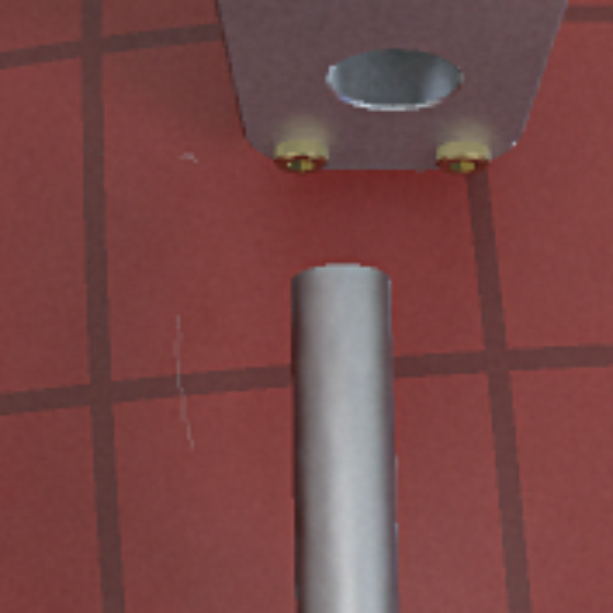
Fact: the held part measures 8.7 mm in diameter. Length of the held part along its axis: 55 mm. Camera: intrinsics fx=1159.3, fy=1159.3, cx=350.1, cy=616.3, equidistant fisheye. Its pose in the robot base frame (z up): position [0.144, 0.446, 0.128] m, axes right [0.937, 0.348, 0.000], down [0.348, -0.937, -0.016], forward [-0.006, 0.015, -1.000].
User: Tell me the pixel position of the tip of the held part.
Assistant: (340, 281)
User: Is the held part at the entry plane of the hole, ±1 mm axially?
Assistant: No
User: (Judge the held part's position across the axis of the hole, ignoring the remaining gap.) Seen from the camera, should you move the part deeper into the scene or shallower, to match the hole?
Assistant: Shallower
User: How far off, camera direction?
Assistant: 5.9 mm too far from the camera.
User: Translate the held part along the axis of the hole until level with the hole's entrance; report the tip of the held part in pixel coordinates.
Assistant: (341, 110)
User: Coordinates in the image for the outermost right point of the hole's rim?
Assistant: (460, 82)
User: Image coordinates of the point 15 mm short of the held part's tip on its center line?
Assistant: (344, 448)
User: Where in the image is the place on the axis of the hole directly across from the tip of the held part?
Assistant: (396, 260)
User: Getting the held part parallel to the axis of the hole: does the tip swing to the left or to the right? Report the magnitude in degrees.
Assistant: 1.2 degrees right
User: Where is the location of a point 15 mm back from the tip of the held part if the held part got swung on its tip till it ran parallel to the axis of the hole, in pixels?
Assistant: (340, 449)
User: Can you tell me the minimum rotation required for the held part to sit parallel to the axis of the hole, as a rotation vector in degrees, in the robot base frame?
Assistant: [1, 1, -1]
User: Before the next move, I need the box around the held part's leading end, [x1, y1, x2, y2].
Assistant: [290, 264, 390, 296]
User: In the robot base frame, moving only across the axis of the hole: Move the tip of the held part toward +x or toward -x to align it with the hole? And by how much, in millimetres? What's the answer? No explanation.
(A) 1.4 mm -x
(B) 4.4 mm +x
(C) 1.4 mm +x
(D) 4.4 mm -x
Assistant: B
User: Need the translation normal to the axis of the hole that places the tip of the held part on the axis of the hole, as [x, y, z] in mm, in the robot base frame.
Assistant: [4.4, 1.6, 6.0]
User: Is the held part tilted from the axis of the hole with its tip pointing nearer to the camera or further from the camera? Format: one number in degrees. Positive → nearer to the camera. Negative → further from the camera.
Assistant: -1.5
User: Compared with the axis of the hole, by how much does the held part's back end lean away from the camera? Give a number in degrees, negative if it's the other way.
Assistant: -1.5
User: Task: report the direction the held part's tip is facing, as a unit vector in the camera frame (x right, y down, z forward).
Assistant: [-0.02, -1.00, 0.04]
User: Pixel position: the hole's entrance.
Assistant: (394, 81)
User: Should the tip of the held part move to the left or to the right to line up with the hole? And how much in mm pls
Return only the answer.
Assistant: 4.8 mm right
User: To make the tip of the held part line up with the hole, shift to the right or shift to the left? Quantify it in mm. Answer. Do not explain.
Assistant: 4.8 mm right
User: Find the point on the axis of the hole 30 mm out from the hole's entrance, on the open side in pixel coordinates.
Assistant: (398, 416)
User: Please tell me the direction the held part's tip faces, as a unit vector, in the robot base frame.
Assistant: [-0.37, 0.93, -0.03]
